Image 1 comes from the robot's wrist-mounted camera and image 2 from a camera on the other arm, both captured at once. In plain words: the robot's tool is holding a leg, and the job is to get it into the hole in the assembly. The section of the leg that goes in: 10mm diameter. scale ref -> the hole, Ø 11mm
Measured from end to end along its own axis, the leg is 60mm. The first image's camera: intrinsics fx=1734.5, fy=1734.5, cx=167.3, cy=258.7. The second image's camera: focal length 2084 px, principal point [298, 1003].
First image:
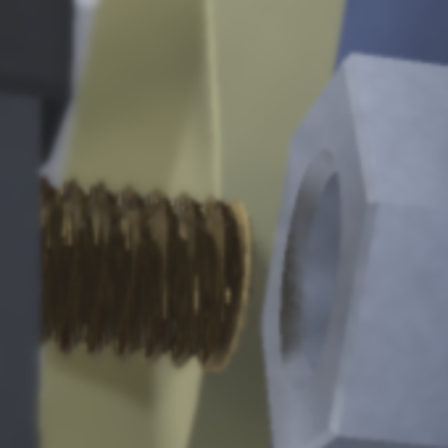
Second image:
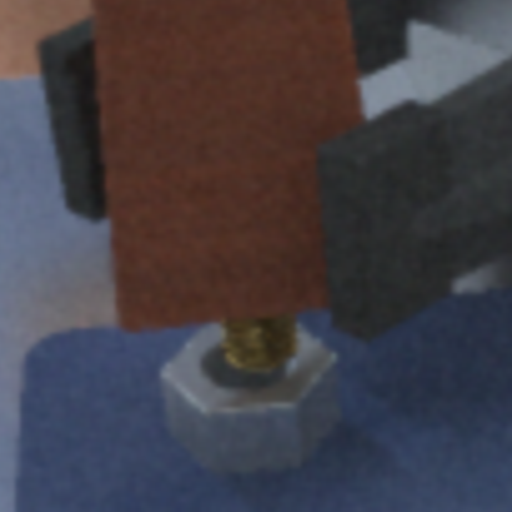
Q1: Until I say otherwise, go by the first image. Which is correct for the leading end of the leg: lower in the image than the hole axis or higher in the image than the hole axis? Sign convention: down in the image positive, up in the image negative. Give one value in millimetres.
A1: +1
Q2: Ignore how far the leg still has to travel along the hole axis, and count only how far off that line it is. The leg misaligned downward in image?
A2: Yes
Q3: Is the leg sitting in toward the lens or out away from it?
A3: out
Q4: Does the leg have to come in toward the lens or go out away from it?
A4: in
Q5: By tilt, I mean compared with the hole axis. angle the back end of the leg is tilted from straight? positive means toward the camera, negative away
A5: +4°
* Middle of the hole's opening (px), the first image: [308, 269]
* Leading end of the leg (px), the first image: [230, 286]
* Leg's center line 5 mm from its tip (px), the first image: [143, 275]
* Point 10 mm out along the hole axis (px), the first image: [125, 248]
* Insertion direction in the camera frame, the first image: [0.98, 0.11, 0.15]
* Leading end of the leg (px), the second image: [262, 352]
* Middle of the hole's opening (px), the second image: [248, 362]
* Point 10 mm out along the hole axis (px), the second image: [240, 296]
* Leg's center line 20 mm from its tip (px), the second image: [245, 208]
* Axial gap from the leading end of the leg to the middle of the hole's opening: 3 mm
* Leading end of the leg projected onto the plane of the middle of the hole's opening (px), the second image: [265, 375]
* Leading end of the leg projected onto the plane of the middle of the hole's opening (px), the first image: [291, 293]
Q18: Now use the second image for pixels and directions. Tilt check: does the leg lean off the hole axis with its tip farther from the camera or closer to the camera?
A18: Closer
